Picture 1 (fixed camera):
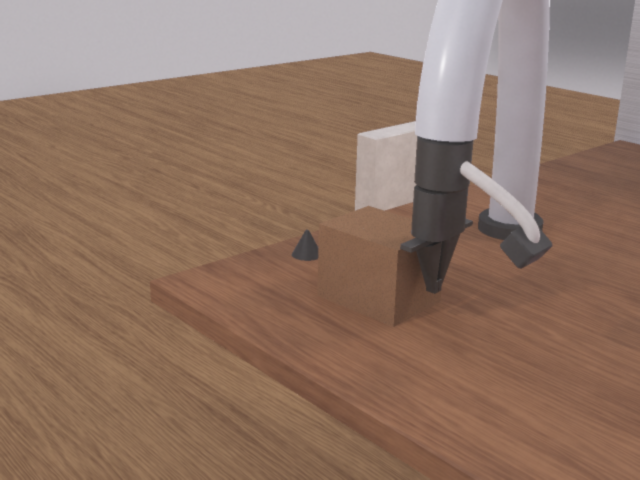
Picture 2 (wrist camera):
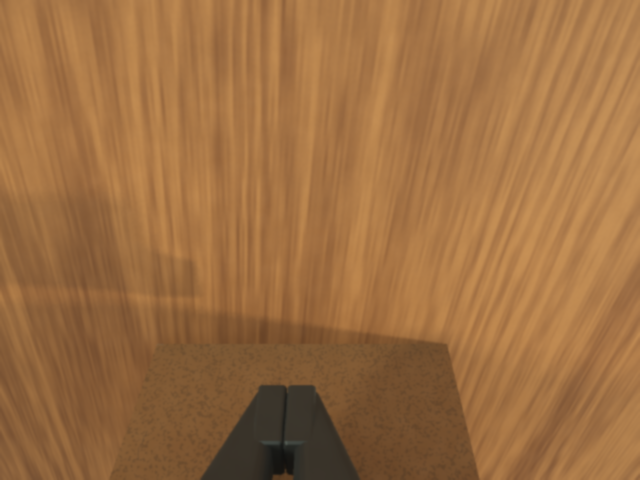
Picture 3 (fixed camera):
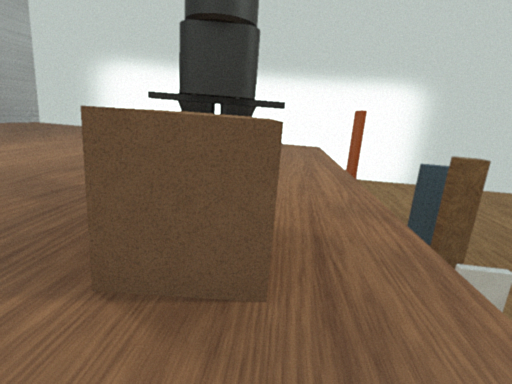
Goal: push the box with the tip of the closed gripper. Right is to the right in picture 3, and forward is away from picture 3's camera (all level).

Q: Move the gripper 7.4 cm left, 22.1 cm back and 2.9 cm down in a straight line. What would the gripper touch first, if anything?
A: The box
